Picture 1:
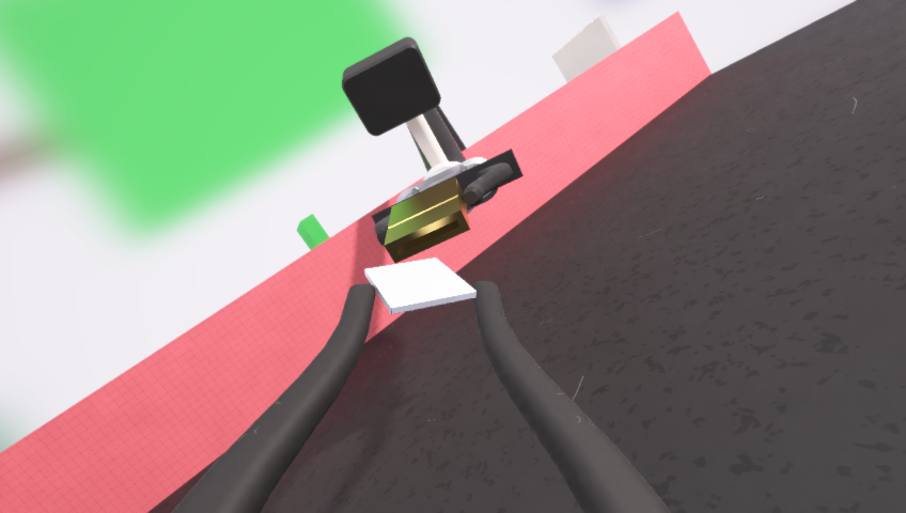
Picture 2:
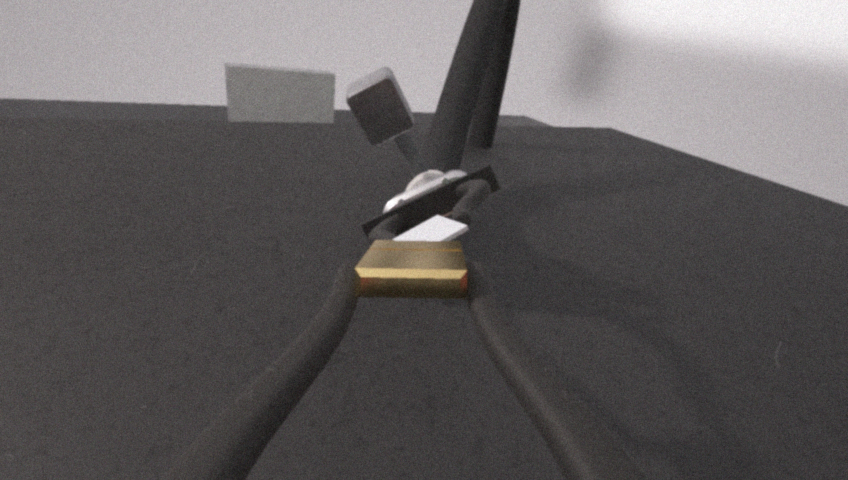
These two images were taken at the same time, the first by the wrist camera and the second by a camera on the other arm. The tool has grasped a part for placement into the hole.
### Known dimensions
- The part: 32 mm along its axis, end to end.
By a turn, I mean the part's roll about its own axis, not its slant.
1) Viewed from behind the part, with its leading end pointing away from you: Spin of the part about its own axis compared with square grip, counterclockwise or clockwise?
Counterclockwise
